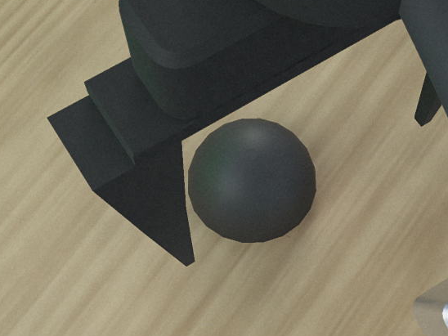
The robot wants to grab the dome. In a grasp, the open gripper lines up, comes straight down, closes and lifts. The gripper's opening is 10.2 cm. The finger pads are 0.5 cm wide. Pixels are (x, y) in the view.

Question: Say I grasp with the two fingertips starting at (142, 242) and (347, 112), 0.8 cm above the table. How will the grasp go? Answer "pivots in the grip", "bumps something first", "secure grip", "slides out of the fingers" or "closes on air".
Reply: secure grip
